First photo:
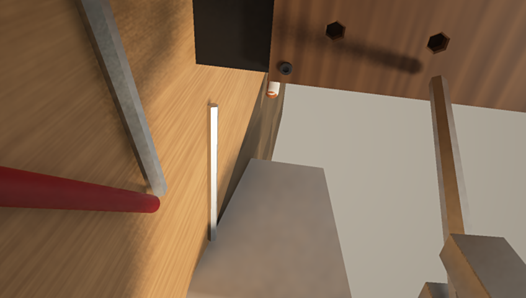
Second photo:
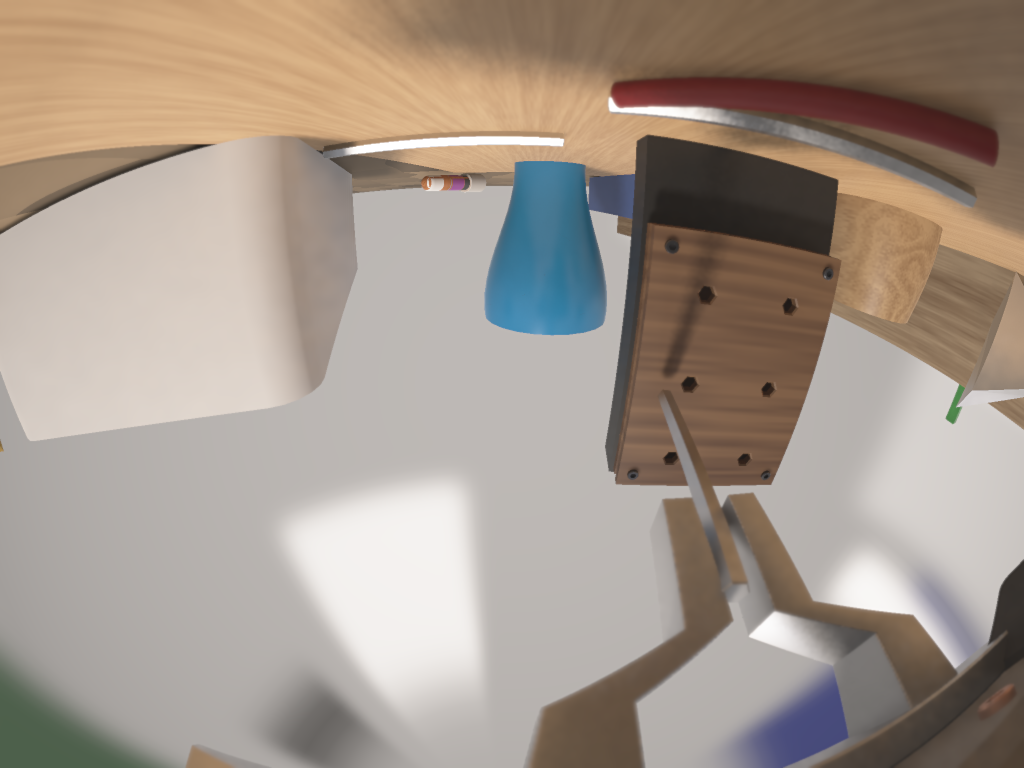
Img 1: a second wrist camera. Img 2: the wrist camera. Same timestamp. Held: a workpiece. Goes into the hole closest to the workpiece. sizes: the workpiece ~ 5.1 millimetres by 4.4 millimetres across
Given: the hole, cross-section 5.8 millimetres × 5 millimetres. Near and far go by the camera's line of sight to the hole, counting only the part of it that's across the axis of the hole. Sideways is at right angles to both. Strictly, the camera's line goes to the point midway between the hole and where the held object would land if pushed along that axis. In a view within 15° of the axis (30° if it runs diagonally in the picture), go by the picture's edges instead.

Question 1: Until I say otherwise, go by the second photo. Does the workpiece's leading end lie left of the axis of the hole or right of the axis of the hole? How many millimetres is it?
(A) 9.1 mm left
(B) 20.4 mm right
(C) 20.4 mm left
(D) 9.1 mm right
A

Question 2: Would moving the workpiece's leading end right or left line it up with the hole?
right

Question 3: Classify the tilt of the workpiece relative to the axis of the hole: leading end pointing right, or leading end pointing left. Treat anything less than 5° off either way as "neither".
neither

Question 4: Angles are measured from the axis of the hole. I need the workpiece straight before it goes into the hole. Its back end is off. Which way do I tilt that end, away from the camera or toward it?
Away from the camera.

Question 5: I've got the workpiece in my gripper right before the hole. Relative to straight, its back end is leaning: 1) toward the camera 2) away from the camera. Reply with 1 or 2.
1
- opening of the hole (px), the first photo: (437, 43)
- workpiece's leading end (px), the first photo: (437, 81)
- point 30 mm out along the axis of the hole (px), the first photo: (471, 91)
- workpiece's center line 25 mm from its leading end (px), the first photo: (444, 134)
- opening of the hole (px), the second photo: (690, 384)
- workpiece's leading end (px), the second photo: (665, 396)
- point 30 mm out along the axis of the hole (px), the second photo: (720, 436)
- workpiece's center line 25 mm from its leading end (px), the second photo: (678, 429)
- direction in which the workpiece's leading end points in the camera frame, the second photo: [0.21, -0.31, 0.93]
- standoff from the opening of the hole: 5.1 mm
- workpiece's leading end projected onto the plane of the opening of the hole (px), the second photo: (661, 388)
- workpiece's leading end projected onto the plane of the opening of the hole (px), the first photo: (433, 74)

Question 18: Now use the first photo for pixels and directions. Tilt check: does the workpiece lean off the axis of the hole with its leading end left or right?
right

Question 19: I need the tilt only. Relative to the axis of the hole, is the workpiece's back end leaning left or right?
left
